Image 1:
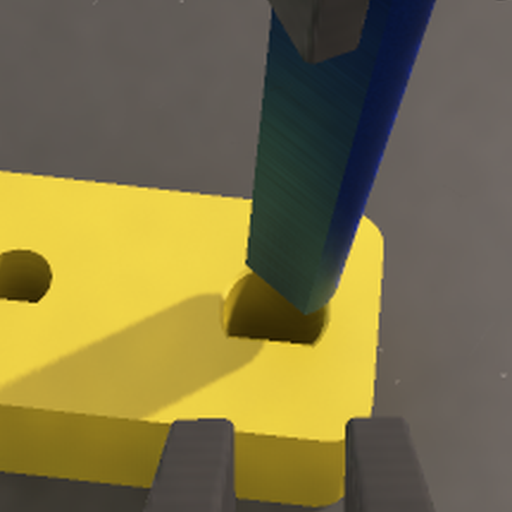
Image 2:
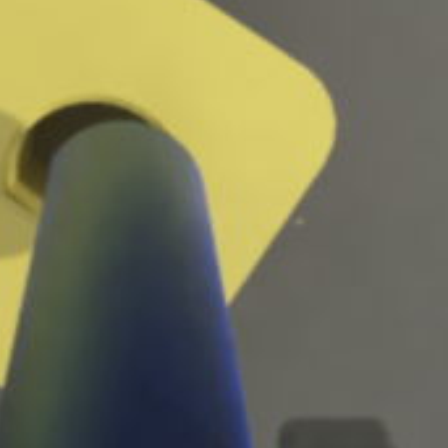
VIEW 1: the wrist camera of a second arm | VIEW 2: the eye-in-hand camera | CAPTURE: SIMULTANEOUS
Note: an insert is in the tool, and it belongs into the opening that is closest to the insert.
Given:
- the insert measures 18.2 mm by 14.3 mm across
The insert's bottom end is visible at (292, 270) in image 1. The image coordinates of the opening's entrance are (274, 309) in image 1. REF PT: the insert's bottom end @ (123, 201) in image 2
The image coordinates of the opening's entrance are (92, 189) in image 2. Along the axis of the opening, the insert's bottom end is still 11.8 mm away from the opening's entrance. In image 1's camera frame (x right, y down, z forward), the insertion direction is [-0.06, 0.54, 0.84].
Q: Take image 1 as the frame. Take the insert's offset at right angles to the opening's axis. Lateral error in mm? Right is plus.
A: 3.2 mm

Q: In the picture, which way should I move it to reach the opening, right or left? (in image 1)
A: left

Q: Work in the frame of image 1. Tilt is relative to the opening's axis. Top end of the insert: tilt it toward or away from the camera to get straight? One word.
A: away

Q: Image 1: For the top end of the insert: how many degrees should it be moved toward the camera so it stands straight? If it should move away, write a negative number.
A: -5.7°

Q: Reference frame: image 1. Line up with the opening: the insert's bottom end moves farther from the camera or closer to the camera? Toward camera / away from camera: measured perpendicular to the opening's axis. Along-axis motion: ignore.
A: Closer

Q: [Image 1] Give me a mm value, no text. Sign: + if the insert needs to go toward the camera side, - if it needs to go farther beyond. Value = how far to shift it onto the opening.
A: 2.1

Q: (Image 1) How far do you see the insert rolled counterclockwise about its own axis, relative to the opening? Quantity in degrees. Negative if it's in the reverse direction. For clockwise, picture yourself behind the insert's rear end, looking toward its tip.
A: -33.7

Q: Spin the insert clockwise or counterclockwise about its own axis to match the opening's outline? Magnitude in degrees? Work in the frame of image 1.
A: 33.7 deg counterclockwise

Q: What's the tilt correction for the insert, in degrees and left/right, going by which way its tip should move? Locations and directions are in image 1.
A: 3.9° right

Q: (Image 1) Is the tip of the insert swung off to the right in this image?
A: No.
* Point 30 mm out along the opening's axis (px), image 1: (276, 226)
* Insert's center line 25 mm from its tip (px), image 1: (306, 207)
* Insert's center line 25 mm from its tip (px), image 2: (121, 272)
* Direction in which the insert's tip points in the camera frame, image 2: [-0.05, -0.20, 0.98]
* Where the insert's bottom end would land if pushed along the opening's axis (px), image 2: (125, 186)
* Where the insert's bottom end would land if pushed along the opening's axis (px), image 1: (291, 300)

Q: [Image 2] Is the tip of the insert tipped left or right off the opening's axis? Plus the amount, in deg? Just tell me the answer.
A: 0.7 deg left
